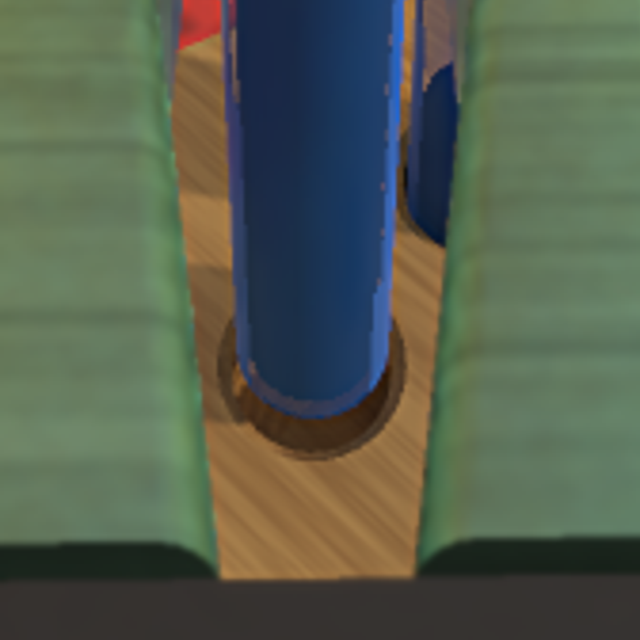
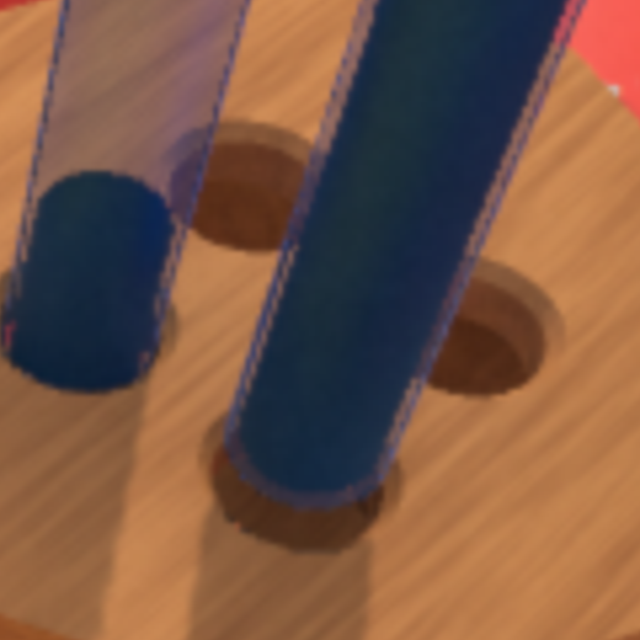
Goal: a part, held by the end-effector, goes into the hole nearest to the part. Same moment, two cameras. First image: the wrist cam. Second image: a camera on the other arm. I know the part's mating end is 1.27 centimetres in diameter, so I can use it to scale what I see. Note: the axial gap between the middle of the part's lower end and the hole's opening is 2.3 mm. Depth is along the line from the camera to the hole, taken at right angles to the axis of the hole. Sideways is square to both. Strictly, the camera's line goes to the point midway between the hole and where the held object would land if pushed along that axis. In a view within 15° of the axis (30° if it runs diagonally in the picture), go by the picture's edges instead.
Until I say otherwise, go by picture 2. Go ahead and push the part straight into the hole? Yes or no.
Yes. It's lined up and straight, so guide it straight in.
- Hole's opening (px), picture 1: (312, 363)
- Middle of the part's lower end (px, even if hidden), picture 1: (312, 346)
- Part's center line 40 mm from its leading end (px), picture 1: (312, 80)
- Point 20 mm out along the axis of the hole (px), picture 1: (311, 242)
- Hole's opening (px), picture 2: (300, 472)
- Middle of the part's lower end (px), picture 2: (303, 452)
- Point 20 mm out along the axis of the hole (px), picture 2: (369, 287)
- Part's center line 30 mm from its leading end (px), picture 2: (415, 151)
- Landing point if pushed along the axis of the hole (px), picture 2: (296, 471)
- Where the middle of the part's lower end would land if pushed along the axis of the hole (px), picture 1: (312, 359)
